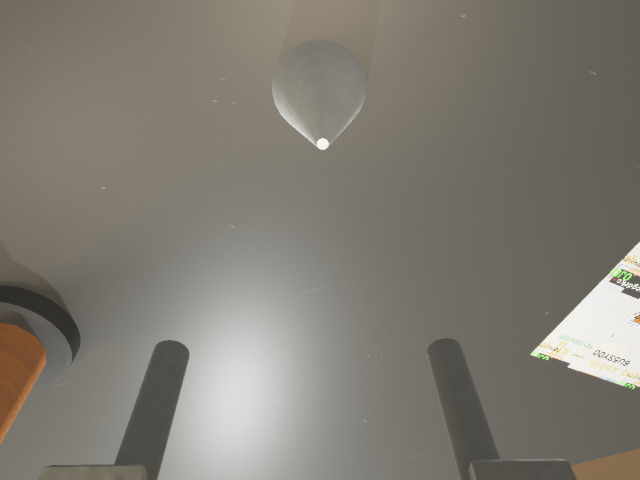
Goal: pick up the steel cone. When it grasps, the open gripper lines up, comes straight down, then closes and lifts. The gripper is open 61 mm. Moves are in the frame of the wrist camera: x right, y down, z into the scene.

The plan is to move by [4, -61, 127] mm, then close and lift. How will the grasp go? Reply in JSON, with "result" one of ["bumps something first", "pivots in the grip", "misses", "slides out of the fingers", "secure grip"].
{"result": "misses"}

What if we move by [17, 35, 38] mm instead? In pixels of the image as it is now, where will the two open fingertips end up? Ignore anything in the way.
[271, 431] and [453, 429]

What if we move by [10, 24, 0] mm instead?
[230, 444] and [466, 441]

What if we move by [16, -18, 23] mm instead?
[262, 275] and [461, 274]

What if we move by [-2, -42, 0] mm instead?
[181, 187] and [418, 187]
